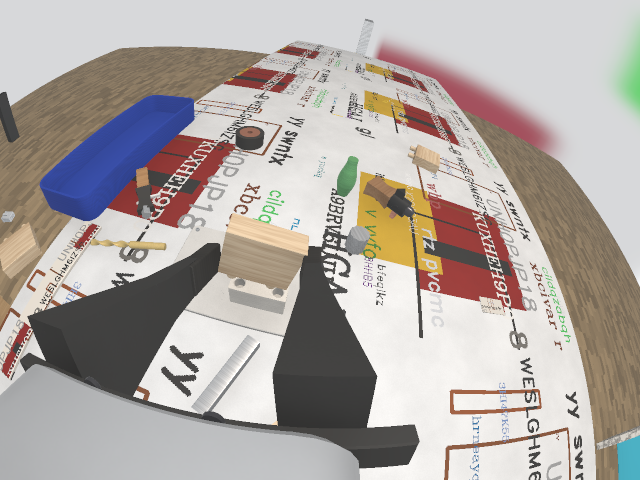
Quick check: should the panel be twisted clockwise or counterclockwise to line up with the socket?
clockwise

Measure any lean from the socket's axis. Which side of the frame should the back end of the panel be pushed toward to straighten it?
Left

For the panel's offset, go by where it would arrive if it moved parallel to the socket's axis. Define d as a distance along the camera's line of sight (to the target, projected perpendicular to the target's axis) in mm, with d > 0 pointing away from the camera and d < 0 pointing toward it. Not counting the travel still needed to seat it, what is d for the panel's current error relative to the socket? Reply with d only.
3

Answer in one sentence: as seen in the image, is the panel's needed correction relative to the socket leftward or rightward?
Its needed correction is rightward.
